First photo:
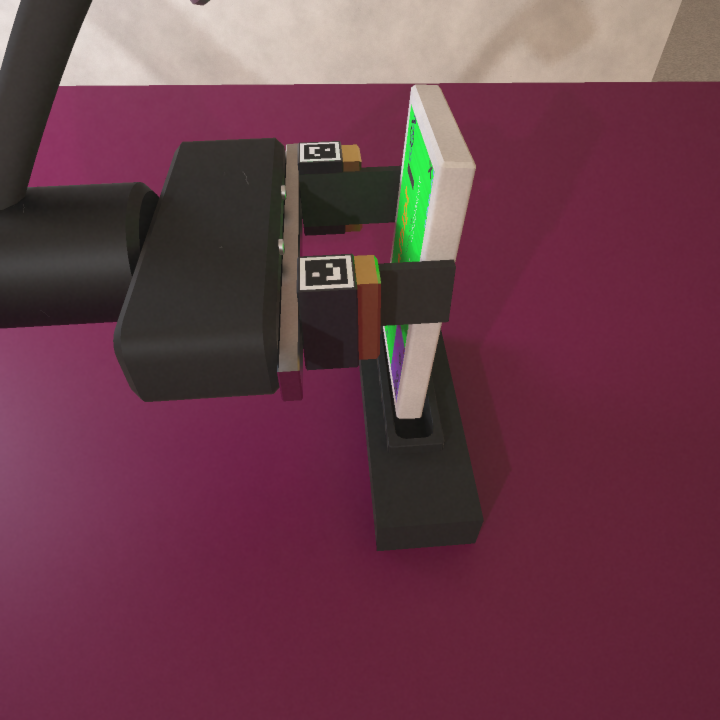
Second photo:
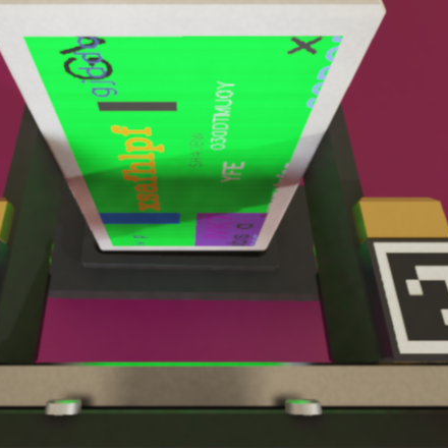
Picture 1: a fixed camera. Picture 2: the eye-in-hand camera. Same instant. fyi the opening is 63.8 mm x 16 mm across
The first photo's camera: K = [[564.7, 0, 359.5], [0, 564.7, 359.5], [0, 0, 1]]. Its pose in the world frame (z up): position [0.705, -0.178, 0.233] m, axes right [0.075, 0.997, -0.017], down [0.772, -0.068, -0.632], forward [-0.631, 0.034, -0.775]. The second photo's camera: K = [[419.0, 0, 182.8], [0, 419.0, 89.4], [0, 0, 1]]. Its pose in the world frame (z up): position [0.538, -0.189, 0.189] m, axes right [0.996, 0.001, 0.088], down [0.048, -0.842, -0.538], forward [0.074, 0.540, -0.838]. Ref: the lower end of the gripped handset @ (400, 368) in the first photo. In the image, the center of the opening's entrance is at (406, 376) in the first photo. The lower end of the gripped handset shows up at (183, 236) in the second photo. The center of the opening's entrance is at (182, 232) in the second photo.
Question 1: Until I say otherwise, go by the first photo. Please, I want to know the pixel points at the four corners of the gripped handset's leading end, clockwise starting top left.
(384, 326), (401, 326), (418, 417), (399, 418)
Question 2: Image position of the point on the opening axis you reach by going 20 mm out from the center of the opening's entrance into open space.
(408, 348)
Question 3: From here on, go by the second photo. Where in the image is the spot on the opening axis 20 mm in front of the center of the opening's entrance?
(187, 217)
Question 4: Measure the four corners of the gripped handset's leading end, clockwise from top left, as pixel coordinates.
(106, 224), (260, 224), (263, 247), (103, 247)
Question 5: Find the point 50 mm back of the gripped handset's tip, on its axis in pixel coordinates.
(183, 172)
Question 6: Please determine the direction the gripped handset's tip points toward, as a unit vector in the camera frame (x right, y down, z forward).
[0.00, 0.61, 0.79]
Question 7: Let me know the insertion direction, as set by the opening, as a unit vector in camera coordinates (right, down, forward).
[-0.09, 0.54, 0.84]
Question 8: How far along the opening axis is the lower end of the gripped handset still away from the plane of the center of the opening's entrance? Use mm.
6 mm
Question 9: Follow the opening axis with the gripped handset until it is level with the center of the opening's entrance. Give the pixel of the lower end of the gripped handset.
(181, 240)
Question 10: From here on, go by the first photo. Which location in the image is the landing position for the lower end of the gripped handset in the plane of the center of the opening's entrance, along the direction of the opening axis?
(399, 377)
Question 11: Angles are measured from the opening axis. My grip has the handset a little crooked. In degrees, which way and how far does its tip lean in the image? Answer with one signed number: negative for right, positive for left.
4°
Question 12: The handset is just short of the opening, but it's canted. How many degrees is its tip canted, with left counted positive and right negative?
+4°
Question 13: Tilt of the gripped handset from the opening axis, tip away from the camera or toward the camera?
Toward
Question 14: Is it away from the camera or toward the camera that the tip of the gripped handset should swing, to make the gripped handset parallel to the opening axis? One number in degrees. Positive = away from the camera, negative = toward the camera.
6
